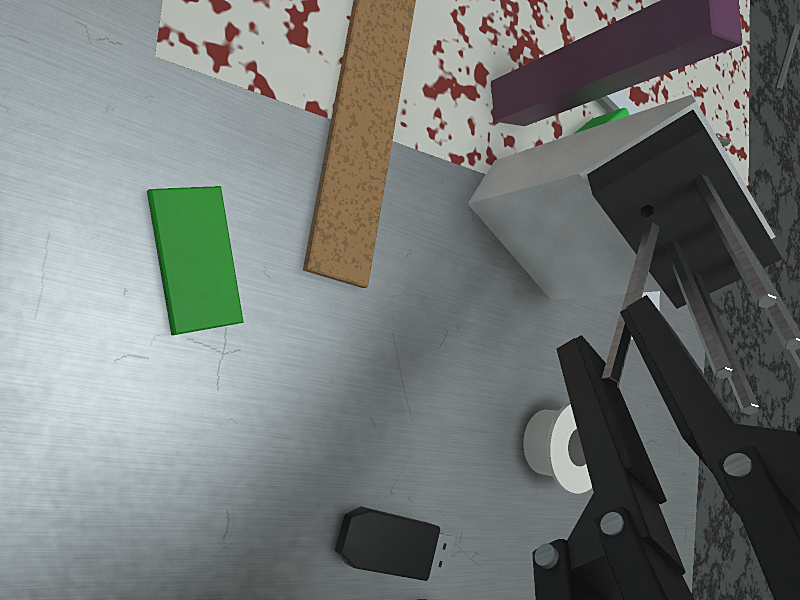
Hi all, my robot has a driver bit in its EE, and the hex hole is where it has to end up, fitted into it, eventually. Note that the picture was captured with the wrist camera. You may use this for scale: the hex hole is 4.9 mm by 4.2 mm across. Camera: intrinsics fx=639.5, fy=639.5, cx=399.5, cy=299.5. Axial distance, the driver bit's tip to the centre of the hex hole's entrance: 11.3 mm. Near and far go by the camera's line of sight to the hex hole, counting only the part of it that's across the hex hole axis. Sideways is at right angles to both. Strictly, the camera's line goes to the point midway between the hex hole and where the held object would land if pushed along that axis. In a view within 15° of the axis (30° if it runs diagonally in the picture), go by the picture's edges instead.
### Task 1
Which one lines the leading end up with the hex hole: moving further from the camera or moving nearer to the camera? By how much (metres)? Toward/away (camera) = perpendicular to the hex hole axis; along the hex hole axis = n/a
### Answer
Further, 0.001 m
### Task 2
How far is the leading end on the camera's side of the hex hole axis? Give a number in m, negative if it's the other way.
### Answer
0.001
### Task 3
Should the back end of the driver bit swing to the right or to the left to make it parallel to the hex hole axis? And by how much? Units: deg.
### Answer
Right, 19 degrees
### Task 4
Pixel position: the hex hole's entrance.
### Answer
(647, 211)
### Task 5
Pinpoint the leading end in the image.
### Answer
(652, 228)
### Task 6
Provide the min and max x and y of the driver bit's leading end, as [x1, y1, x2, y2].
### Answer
[645, 222, 659, 233]
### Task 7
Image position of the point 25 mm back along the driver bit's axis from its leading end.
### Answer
(638, 280)
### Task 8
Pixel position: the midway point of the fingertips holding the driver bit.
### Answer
(615, 340)
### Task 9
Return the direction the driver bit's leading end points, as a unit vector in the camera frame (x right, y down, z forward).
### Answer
[0.41, -0.66, 0.63]
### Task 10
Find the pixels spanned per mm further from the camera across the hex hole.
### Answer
2.6
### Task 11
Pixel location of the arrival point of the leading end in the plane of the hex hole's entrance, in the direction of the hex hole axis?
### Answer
(644, 209)
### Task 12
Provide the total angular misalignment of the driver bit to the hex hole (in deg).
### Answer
20 degrees
